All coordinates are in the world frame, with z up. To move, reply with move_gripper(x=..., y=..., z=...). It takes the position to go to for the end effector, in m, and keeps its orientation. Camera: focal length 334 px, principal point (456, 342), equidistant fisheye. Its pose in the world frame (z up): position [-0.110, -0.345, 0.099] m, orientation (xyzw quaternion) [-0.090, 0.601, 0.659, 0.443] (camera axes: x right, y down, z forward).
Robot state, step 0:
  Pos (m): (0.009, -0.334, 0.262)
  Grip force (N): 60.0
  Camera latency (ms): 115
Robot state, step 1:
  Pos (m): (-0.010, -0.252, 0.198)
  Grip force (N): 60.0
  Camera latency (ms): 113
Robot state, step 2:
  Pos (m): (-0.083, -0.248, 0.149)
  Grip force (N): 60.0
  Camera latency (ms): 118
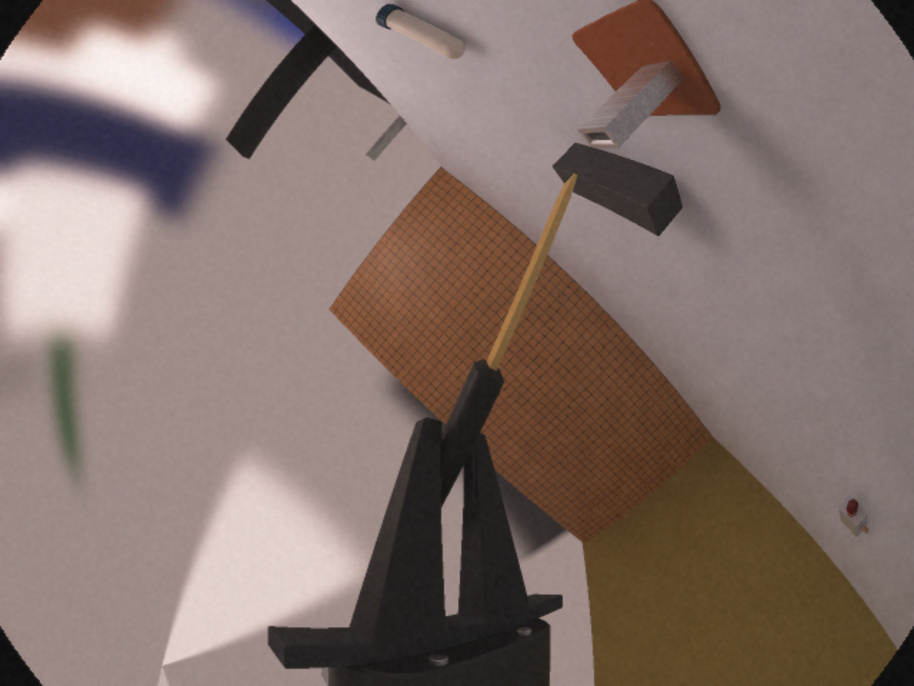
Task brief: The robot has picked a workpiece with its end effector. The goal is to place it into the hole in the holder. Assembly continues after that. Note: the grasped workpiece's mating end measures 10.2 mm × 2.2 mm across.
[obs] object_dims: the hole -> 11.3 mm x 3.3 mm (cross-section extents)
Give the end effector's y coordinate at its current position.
-0.248
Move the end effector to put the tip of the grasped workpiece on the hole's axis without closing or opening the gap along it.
move_gripper(x=-0.082, y=-0.251, z=0.149)
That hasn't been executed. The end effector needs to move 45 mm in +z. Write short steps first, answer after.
Now at (-0.083, -0.248, 0.149)
Move by (0.000, 0.000, 0.045)
x: -0.083 + 0.000 = -0.083
y: -0.248 + 0.000 = -0.248
z: 0.149 + 0.045 = 0.194
Answer: move_gripper(x=-0.083, y=-0.248, z=0.194)
